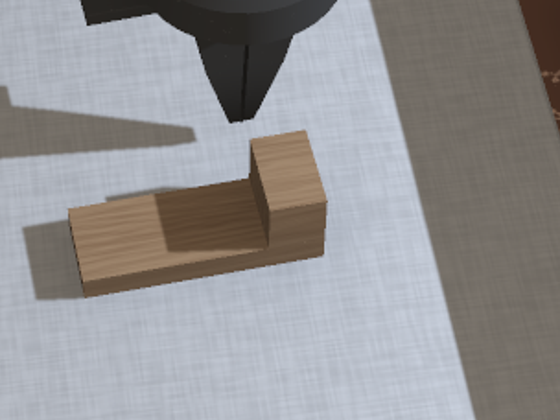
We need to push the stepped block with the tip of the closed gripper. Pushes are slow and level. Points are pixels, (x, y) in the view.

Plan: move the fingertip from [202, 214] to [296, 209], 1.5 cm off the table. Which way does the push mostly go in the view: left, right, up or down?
right

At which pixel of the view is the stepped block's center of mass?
[226, 218]

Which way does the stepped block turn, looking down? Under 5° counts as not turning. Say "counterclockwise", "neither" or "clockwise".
neither
